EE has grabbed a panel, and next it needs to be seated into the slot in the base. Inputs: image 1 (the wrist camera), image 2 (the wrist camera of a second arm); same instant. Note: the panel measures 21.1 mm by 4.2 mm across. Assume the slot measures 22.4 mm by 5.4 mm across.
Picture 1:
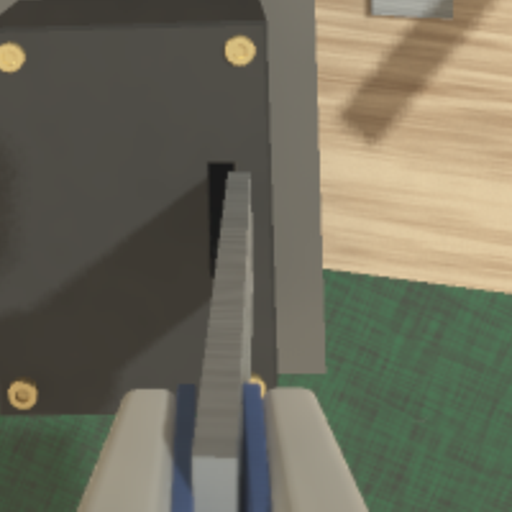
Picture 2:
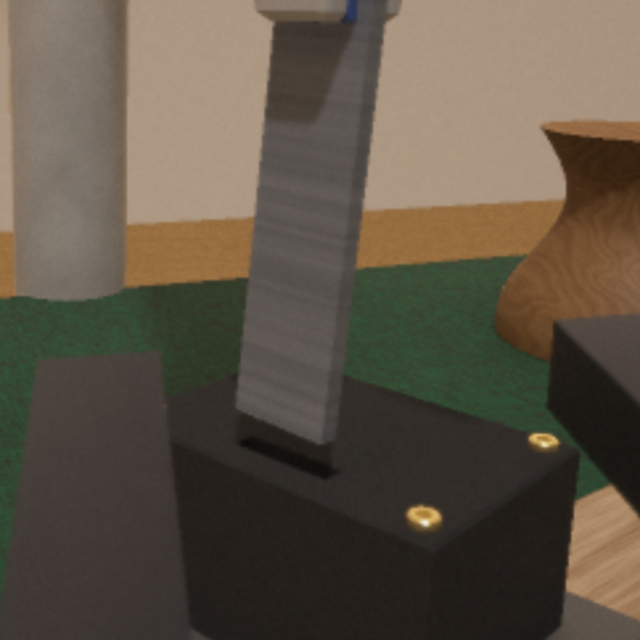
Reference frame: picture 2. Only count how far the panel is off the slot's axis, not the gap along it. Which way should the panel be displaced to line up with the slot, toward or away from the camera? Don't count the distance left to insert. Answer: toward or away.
away
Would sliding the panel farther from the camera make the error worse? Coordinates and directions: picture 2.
No
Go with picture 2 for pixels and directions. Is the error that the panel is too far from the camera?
No
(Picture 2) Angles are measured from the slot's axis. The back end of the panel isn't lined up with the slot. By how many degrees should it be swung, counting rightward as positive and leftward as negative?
-4°
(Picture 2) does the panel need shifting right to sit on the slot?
yes
